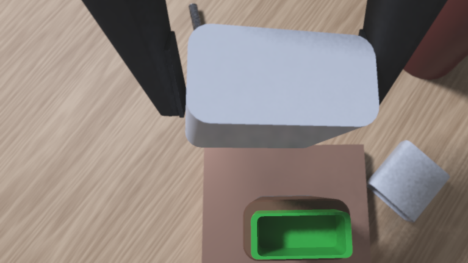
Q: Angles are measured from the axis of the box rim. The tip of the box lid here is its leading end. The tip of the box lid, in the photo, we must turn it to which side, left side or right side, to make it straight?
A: right
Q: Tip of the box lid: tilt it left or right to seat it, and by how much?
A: Right by 12°
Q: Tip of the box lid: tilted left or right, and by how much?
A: Left by 12°
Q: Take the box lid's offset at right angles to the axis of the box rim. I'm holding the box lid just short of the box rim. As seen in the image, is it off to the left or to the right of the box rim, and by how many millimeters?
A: To the left, 13.3 mm
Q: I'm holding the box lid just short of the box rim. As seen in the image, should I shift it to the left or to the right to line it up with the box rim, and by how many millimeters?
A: To the right, 13.3 mm
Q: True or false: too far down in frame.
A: False
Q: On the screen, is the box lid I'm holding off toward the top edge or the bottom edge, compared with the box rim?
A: top
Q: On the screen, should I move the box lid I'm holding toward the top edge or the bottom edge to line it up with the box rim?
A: bottom
